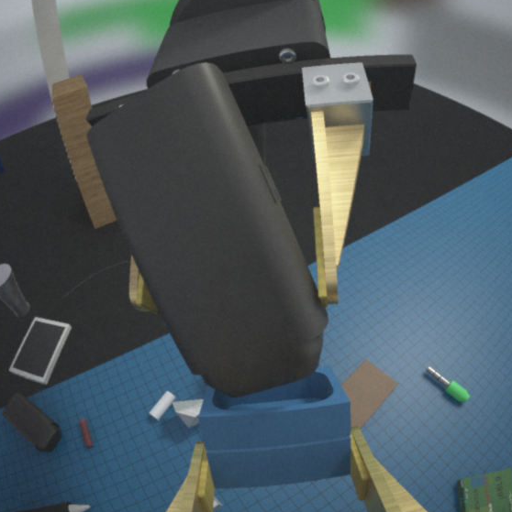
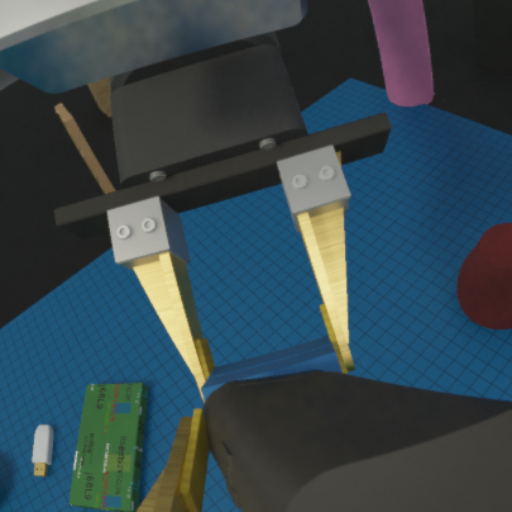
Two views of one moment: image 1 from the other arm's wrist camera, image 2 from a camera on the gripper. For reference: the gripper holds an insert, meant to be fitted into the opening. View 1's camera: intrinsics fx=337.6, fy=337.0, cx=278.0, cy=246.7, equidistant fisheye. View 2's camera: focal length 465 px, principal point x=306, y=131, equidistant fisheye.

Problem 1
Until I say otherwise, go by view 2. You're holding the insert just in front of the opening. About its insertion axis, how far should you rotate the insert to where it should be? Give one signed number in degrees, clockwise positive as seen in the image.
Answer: -12°
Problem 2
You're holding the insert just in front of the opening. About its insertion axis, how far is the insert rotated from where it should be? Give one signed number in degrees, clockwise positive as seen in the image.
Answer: +12°
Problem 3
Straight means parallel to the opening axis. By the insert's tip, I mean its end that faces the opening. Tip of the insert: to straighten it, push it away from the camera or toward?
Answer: Toward
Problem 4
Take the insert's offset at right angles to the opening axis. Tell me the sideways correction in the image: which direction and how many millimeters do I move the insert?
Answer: Right, 2.0 mm
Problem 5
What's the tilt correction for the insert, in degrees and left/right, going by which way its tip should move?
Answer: 16° right
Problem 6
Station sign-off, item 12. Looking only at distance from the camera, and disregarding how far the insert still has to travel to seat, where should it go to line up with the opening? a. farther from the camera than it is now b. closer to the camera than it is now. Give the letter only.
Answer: a
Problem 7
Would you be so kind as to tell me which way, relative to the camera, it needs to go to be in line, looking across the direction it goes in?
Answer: Away from the camera
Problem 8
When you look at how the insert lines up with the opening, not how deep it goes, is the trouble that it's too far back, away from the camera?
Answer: No
